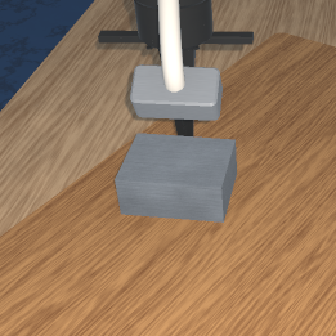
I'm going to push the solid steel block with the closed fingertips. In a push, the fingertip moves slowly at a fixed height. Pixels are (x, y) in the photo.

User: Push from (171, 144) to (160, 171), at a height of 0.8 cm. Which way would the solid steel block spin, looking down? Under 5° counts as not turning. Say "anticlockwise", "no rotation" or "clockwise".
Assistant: anticlockwise
